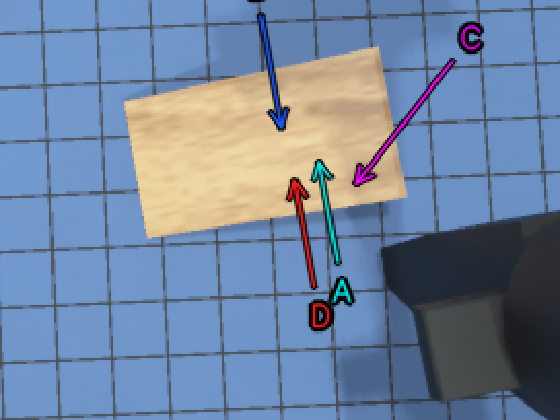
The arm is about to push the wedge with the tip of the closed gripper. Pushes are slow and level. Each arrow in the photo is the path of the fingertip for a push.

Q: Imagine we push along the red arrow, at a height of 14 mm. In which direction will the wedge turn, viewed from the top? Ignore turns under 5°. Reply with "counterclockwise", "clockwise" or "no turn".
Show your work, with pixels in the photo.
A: The push goes from (314, 287) to (294, 181).
In the photo, it goes mostly up.
The center of mass is at (286, 142).
The push's line passes through the center of mass.
Pushing up, through the center of mass, slides it with almost no turn.
Answer: no turn
